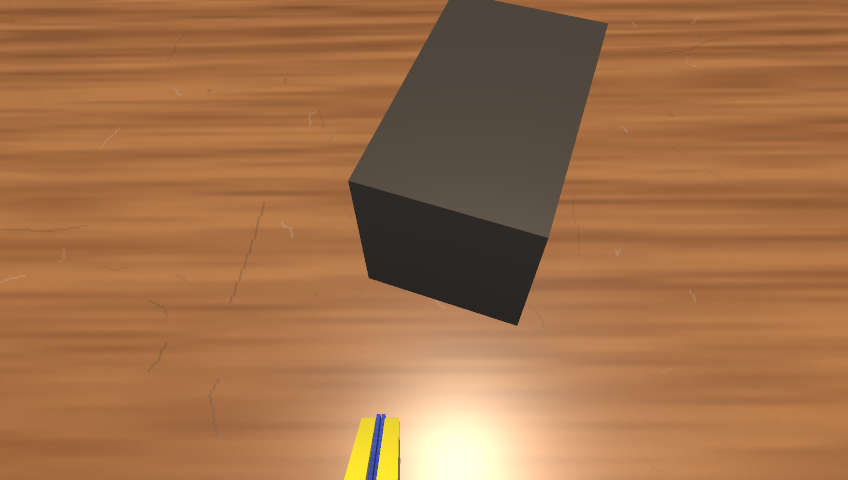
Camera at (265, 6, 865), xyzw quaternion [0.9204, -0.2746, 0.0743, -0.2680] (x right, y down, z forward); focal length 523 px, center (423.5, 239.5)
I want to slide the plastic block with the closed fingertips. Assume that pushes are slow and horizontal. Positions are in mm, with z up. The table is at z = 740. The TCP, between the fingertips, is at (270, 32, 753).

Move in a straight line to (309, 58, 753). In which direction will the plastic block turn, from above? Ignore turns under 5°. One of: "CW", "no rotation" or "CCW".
no rotation
